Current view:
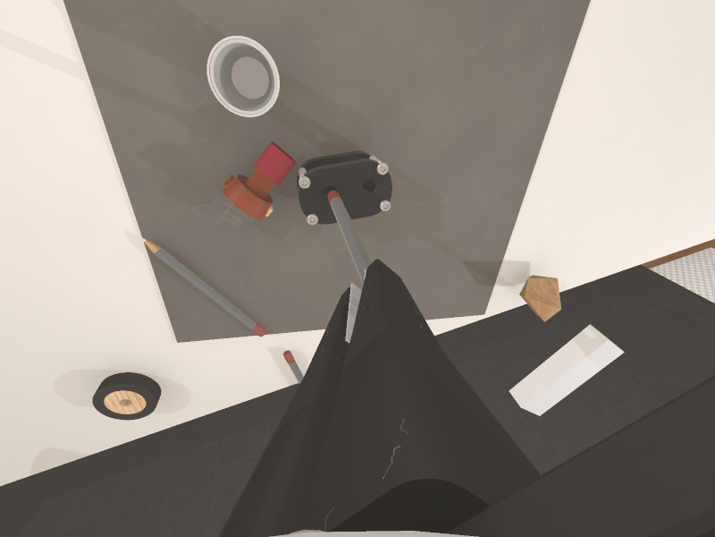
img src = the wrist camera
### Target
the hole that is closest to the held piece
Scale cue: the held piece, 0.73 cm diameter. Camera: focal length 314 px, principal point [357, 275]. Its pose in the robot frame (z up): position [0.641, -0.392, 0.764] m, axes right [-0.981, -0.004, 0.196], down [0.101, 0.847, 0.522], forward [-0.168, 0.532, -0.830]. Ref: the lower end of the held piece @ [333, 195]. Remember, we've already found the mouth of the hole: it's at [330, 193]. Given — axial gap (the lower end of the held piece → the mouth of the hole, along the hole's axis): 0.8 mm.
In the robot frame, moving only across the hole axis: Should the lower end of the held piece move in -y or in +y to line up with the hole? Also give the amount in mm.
1.3 mm -y
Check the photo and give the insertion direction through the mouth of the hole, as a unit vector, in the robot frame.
[0.00, 0.00, -1.00]
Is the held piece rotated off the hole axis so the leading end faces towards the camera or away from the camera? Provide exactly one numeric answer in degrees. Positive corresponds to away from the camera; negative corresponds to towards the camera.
-4.8
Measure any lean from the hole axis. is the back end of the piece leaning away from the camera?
yes
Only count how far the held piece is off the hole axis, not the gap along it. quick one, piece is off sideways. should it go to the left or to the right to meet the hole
to the left
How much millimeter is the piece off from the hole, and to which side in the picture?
1.2 mm to the right
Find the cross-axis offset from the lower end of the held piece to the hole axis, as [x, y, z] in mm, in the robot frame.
[1.7, -1.3, 0.0]
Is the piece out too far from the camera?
Yes
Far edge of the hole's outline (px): [332, 199]
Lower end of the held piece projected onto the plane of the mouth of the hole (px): [332, 195]
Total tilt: 4.8°
